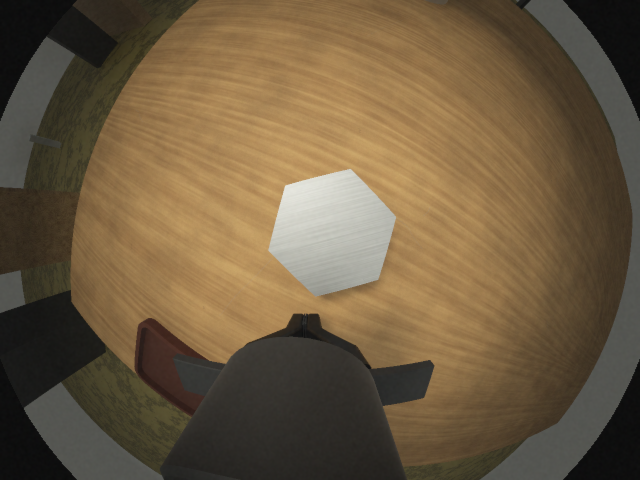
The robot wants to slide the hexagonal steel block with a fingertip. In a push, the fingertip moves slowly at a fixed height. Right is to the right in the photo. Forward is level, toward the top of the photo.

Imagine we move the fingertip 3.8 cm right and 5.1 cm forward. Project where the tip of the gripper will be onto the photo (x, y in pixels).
[361, 256]

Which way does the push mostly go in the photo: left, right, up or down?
up

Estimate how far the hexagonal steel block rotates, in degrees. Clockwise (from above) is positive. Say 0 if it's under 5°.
-26

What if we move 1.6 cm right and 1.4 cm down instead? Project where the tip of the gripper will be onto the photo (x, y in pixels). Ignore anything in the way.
[327, 318]
